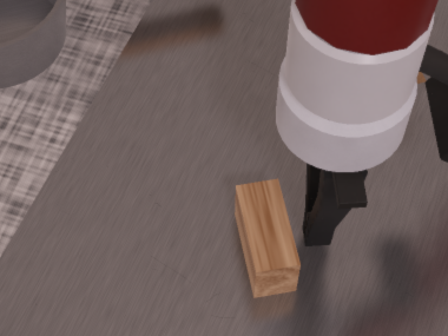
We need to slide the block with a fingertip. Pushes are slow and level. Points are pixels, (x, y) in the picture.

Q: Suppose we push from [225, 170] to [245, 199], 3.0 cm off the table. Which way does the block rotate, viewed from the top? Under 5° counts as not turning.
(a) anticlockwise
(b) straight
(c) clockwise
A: b
